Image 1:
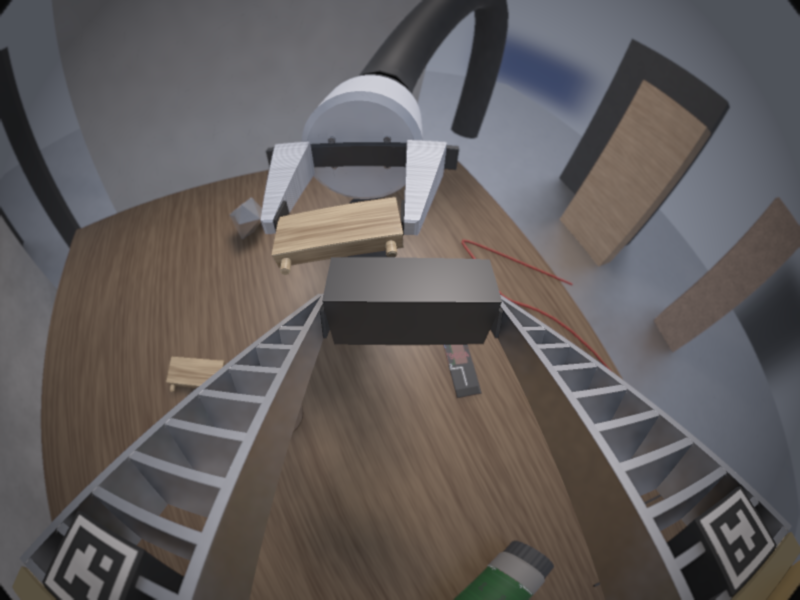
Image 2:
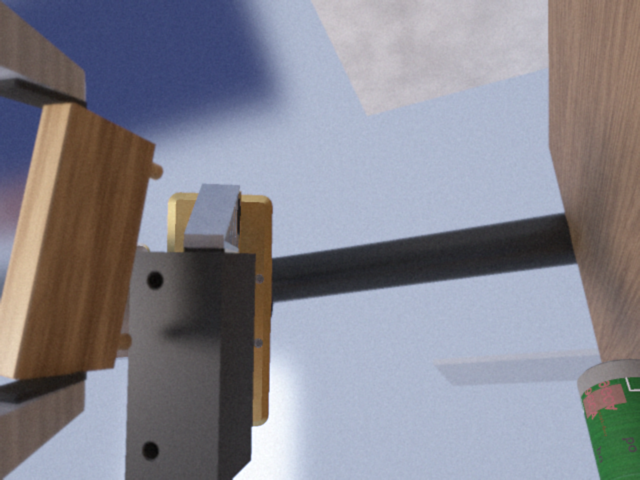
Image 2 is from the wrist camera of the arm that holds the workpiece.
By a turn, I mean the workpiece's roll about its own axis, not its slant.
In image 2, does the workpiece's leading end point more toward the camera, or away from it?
away
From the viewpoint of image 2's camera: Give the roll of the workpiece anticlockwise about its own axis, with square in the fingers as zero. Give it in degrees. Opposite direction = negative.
-5
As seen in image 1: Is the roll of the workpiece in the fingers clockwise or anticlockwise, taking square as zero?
anticlockwise
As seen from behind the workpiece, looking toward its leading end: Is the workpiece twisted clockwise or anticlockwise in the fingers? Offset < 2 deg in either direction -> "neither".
clockwise
